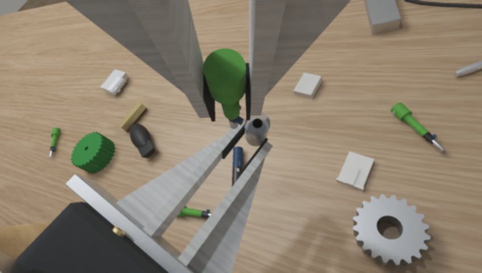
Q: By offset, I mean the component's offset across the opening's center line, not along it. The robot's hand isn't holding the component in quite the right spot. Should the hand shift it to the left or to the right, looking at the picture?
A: It should shift it to the right.
